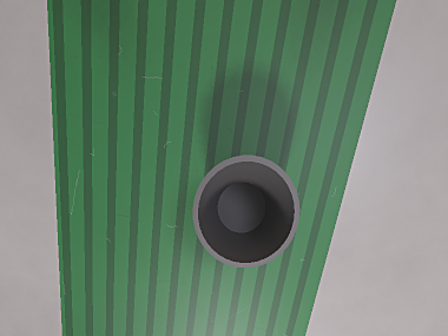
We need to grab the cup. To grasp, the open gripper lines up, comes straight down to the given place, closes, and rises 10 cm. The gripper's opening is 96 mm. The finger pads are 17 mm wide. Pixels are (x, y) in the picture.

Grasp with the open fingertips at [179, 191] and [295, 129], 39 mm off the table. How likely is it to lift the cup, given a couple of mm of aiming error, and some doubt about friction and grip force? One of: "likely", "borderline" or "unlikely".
unlikely
